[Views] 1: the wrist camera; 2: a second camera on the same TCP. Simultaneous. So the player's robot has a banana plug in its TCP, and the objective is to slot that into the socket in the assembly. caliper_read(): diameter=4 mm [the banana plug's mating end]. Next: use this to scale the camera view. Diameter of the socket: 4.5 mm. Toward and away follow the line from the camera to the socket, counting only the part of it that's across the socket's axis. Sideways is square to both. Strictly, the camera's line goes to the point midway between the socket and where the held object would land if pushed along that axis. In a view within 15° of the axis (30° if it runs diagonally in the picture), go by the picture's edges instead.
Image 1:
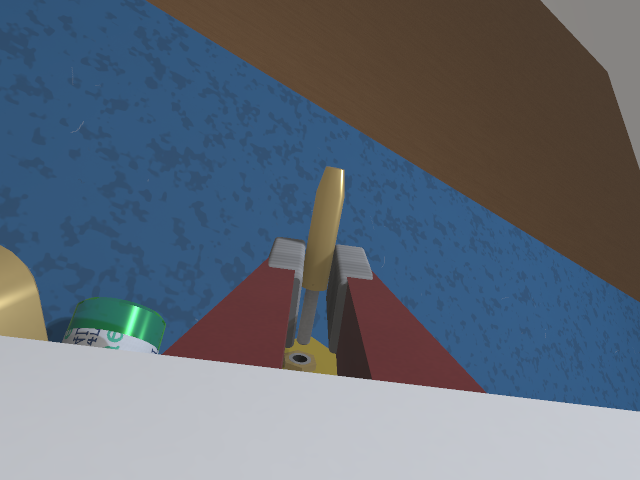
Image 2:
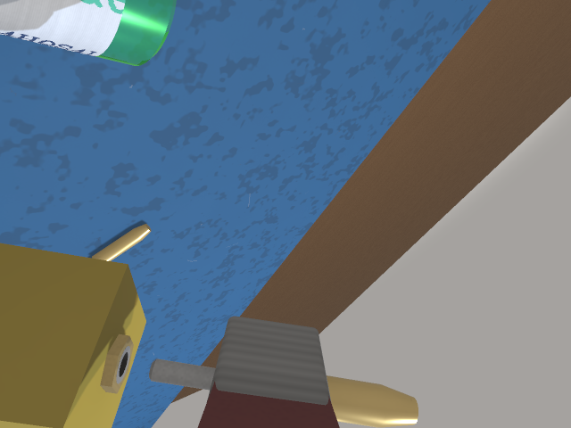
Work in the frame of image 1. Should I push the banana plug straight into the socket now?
Yes. It's lined up and straight, so push it straight in.
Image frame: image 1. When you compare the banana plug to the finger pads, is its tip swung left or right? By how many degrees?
Left, 2°
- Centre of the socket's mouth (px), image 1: (299,358)
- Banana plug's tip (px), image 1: (302,342)
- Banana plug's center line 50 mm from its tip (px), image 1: (333,176)
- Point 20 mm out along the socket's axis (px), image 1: (310,296)
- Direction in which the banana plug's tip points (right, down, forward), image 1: [-0.18, 0.96, 0.22]
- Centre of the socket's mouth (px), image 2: (123,364)
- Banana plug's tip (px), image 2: (151,369)
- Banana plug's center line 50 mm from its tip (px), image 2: (401,409)
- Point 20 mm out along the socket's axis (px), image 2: (228,380)
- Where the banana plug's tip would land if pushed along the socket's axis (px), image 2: (123,365)
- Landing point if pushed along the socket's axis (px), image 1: (300,358)
